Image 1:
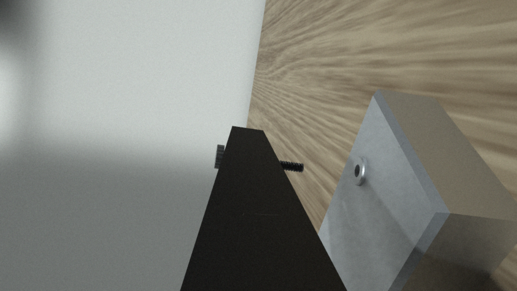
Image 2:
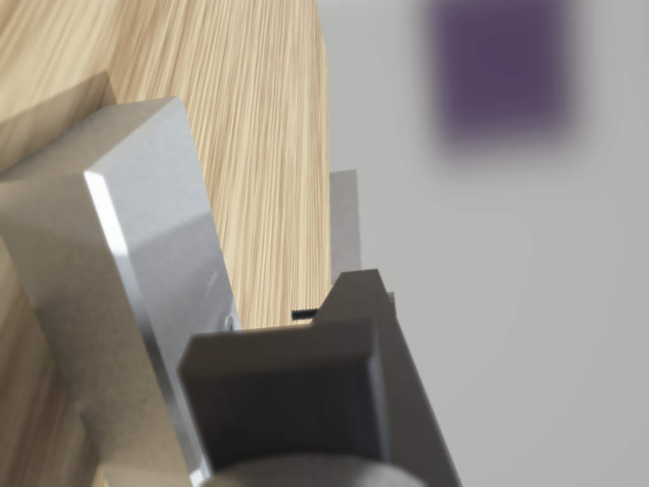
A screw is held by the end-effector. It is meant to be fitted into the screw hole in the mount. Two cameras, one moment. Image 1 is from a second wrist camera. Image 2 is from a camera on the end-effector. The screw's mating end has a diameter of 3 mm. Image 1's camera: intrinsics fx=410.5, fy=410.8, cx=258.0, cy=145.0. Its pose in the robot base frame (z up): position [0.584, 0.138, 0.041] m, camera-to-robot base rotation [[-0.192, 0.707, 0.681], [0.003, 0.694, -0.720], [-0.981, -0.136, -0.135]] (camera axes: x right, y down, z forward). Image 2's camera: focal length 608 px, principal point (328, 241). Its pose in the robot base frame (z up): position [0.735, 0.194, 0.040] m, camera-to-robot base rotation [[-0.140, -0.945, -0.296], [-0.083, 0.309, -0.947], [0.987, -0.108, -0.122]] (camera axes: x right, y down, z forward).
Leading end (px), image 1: (302, 168)
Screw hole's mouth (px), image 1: (357, 170)
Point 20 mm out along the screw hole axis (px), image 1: (293, 162)
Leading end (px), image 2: (291, 315)
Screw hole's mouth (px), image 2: (231, 332)
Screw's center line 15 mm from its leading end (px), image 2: (349, 310)
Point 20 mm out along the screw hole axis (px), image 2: (306, 324)
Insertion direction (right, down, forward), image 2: [-0.99, 0.11, 0.12]
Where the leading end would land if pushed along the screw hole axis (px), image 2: (230, 321)
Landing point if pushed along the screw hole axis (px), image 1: (353, 174)
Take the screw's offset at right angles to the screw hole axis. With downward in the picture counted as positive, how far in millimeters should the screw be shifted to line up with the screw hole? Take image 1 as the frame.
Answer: -1.4 mm
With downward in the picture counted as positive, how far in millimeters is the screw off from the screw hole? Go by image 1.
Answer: +1.4 mm
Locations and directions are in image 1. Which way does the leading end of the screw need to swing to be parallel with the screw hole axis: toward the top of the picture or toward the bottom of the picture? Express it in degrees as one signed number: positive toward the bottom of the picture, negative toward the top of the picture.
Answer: 0
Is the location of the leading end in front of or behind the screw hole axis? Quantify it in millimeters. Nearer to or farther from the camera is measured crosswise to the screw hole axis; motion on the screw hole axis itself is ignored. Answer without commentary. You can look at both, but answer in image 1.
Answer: 2.4 mm behind
